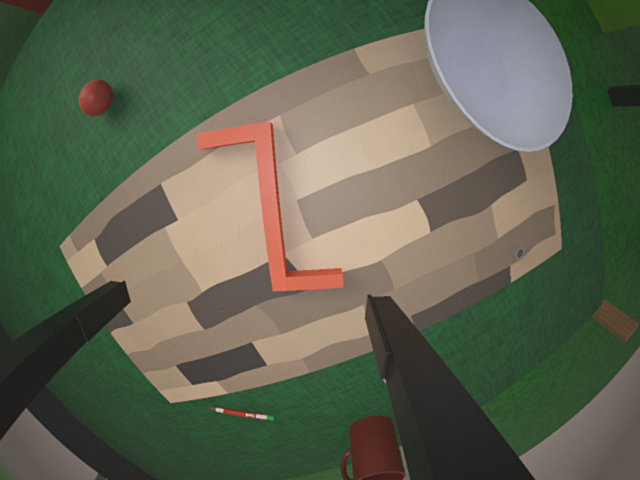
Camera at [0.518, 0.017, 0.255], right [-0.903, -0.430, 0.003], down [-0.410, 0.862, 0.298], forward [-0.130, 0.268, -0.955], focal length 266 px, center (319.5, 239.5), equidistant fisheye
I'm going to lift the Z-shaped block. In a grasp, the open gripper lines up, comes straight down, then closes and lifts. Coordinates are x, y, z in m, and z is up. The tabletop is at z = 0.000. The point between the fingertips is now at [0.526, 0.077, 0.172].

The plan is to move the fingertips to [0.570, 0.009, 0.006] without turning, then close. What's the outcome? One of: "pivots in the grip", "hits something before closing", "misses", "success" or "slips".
hits something before closing
